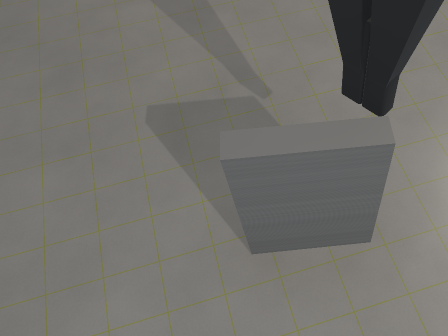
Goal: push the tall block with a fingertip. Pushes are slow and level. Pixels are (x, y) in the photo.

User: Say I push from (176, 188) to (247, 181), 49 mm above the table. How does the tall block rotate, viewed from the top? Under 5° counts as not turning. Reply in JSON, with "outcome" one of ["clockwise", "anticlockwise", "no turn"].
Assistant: {"outcome": "no turn"}
